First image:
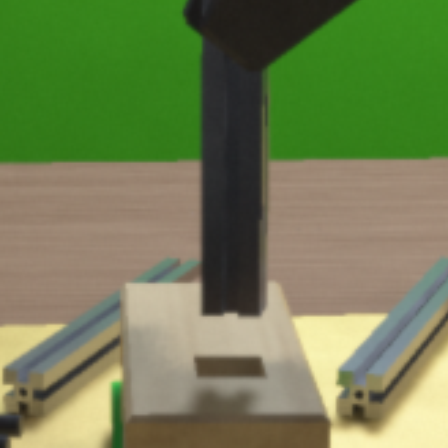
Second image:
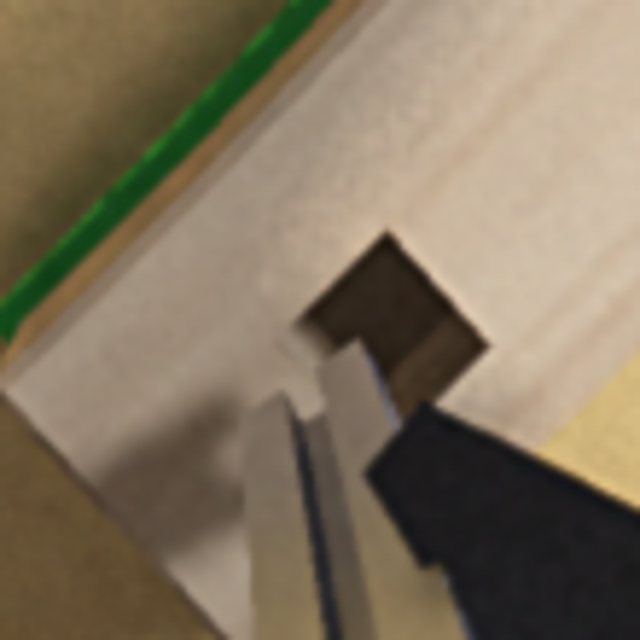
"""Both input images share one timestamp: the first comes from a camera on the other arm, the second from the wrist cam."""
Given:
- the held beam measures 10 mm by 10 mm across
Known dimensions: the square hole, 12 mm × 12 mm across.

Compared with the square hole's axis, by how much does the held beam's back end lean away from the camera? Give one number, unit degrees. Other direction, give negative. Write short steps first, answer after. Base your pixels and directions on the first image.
If it were straight, the held beam would be seen about 73° from end-on
It's seen about 78° from end-on
Its back end leans 78 - 73 = 5° further from the camera, so its tip points nearer to the camera
Answer: 5

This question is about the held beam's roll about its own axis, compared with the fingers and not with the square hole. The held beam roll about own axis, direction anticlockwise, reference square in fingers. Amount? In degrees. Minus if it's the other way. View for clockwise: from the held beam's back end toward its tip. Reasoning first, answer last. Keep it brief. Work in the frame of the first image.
Across its tip, its midline runs from (204, 309) to (263, 311)
Square in the fingers, that would run from (205, 311) to (263, 309)
So it's rolled about 19° clockwise
Answer: -19

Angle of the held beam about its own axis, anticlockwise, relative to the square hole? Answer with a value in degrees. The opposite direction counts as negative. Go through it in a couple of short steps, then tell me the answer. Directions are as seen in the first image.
Across its tip, its midline runs from (204, 309) to (263, 311)
Matched to the square hole, that would run from (204, 311) to (263, 310)
So it's rolled about 12° clockwise
Answer: -12

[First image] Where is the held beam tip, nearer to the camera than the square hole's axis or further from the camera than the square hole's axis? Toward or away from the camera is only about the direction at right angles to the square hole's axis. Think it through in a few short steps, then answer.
The first image: tip at (234, 310), square hole at (229, 366)
The second image: tip at (333, 439), square hole at (382, 344)
Let g be the gap along the axis, d the offset away from the first image's camera, and s the offset to the right in the first image
s ≈ 0.6 mm
In the first image it looks 9.4 mm out along the axis: 0.95 g + 0.32 d = 9.4
In the second image it looks -3.9 mm across the axis (right is positive): 0.83 d + 0.56 s = -3.9
Solving: g = 11.6 mm, d = -5.1 mm
Answer: nearer
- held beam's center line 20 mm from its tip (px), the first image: (235, 192)
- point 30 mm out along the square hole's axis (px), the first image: (232, 197)
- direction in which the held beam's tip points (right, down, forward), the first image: [0.02, 0.97, 0.23]
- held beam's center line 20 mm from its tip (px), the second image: (351, 511)
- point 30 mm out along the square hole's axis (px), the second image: (389, 464)
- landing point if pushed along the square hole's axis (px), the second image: (335, 395)
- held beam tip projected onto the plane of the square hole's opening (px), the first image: (233, 376)

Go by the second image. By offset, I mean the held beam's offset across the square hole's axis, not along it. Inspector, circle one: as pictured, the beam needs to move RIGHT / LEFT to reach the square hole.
Right

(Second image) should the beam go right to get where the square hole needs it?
yes

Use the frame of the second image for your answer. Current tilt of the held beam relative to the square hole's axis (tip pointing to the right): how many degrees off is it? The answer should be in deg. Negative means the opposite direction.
-3

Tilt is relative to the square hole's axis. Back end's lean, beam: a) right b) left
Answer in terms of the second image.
a
